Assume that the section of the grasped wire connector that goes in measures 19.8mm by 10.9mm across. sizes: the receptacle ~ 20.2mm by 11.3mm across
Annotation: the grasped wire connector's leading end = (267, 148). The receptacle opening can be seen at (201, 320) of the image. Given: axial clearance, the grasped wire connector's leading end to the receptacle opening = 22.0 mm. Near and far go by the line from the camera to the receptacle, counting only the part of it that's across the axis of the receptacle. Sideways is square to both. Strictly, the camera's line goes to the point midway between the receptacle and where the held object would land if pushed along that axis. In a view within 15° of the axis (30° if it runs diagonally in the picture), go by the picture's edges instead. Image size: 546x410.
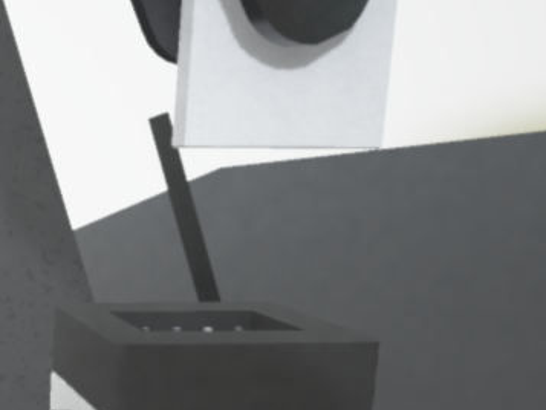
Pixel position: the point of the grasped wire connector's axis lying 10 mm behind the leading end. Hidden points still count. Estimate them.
(274, 62)
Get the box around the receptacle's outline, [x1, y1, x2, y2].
[107, 310, 305, 331]
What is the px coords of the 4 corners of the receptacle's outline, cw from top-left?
(107, 311), (251, 310), (305, 330), (143, 331)
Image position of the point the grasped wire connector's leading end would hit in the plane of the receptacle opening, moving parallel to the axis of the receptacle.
(253, 329)
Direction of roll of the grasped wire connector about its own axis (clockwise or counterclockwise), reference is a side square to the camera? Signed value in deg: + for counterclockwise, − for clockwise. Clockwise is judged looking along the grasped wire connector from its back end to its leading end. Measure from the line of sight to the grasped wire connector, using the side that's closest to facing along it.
13
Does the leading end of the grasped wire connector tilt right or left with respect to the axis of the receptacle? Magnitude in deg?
0°
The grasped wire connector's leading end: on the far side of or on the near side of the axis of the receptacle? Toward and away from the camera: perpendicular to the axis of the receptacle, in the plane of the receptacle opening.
Near side
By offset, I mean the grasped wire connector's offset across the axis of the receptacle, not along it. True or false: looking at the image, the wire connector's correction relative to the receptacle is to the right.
False
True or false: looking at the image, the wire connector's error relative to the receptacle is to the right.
True
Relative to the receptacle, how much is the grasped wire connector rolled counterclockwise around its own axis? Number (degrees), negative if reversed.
-19
